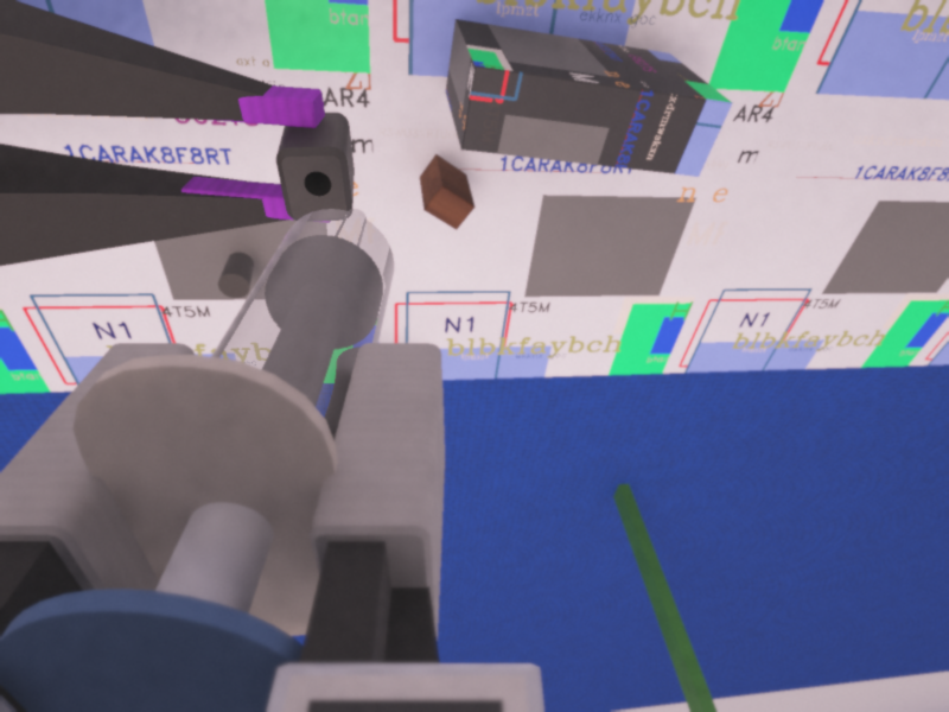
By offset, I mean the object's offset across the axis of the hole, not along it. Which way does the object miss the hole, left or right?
right
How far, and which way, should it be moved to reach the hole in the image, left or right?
8.4 mm left
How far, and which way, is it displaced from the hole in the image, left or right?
8.4 mm right
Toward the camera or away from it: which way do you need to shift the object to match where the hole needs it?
Away
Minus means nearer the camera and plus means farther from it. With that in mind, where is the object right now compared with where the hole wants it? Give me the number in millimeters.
-2.2 mm
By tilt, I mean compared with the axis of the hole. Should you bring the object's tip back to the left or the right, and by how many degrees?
The left, 8.5°
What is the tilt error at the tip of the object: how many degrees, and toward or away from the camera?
6.4° away from the camera
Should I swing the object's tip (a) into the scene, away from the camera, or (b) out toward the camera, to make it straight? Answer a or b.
b
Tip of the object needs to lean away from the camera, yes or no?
No
